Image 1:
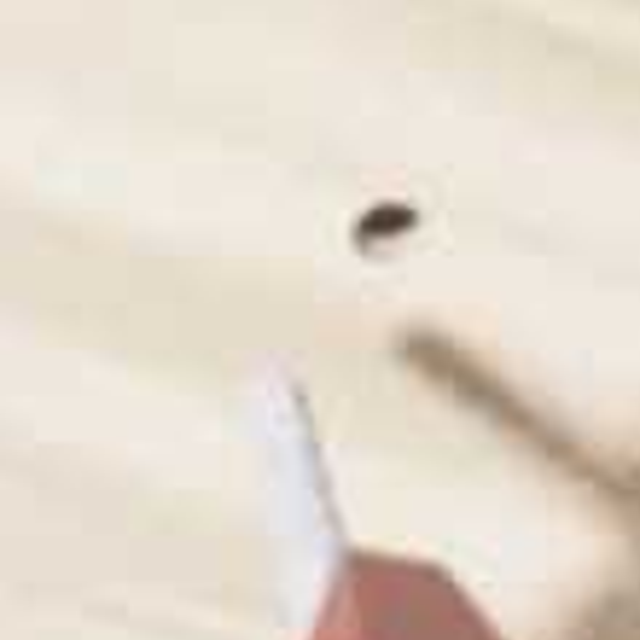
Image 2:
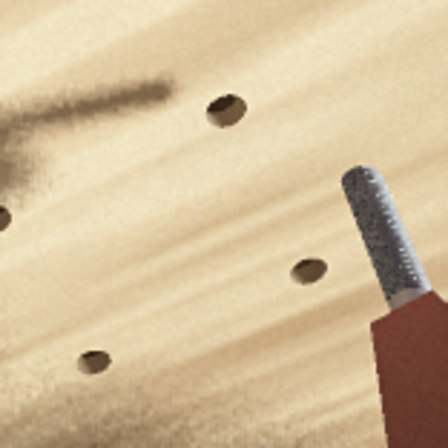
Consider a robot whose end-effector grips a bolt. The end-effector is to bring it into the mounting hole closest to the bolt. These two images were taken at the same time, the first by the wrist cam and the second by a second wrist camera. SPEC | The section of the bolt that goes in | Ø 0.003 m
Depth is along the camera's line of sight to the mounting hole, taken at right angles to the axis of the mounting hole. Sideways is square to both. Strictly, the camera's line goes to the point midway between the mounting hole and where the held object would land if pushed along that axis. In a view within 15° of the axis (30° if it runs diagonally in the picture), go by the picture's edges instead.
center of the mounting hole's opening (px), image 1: (389, 233)
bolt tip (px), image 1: (271, 398)
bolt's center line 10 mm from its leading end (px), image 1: (315, 561)
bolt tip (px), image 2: (361, 178)
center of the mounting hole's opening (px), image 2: (226, 111)
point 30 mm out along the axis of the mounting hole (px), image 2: (402, 403)
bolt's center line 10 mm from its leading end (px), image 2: (406, 287)
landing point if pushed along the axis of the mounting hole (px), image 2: (284, 72)
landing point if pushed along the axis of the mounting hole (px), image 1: (263, 211)
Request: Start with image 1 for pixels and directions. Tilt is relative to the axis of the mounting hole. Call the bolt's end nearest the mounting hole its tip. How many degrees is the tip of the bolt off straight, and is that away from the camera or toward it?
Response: 5°, toward the camera
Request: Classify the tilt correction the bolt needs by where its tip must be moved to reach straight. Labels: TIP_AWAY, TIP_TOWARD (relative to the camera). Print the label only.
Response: TIP_AWAY
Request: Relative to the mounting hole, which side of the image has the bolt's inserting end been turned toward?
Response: Left
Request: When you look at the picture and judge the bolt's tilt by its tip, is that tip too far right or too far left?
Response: The tip is too far left.
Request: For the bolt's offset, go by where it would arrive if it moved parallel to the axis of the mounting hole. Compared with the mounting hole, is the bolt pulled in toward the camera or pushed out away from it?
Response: Pulled in
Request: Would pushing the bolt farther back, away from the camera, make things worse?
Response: No
